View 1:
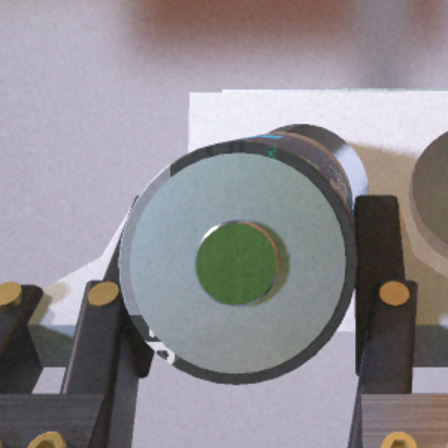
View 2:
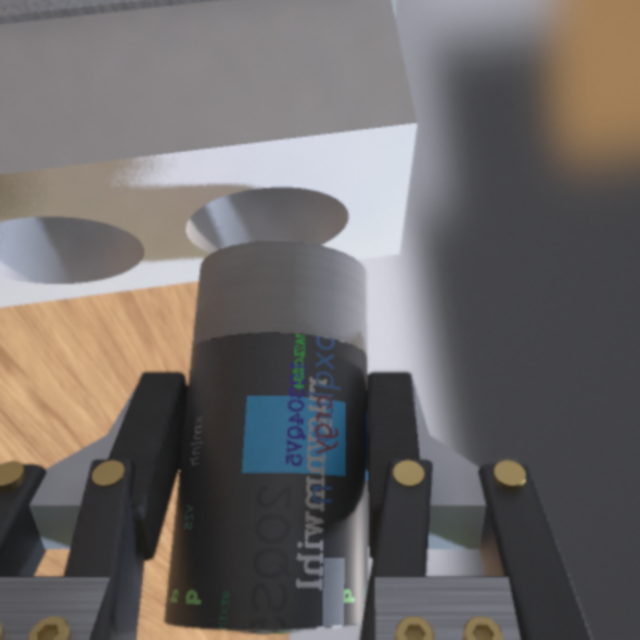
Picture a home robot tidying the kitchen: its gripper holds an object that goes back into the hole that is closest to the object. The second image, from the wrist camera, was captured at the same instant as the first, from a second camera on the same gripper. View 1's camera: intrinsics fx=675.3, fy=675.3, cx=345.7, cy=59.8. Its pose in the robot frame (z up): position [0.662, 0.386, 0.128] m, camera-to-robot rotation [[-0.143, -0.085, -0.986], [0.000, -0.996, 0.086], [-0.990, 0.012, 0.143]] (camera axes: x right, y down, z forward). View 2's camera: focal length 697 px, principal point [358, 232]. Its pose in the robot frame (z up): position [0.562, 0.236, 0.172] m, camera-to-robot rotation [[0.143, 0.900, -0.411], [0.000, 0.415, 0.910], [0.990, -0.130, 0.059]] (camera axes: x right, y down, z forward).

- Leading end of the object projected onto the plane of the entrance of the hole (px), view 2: [278, 221]
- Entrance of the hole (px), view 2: [269, 226]
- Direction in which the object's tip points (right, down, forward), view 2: [0.00, -0.91, 0.42]
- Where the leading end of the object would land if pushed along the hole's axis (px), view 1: [291, 199]
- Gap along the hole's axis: 11.3 mm
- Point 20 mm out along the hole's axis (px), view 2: [278, 317]
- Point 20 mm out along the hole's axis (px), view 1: [280, 203]
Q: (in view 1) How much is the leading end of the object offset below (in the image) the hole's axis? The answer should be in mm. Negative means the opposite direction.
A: 1.5
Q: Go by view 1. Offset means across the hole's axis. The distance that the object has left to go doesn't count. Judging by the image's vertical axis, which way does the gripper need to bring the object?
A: Up
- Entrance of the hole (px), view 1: [300, 192]
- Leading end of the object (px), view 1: [280, 204]
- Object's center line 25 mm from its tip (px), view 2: [278, 399]
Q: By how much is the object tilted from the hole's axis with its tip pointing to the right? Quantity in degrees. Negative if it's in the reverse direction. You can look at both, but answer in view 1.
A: -8
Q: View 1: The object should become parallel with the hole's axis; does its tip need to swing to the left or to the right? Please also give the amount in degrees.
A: 8° right
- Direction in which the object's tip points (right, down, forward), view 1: [0.00, 0.08, 1.00]
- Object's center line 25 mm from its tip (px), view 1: [268, 221]
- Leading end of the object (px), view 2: [284, 272]
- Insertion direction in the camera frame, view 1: [0.14, 0.09, 0.99]
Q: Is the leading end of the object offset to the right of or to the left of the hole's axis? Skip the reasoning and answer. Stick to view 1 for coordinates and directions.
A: Left
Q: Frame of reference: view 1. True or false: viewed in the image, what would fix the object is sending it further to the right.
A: True
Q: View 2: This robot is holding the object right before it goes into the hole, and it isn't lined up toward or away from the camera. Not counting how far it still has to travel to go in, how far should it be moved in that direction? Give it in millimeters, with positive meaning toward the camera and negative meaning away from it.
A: -1.6 mm
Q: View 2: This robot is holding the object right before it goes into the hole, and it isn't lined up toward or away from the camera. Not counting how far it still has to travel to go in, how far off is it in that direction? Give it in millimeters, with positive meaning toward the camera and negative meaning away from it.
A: +1.6 mm
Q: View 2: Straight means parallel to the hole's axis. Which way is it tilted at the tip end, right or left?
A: right
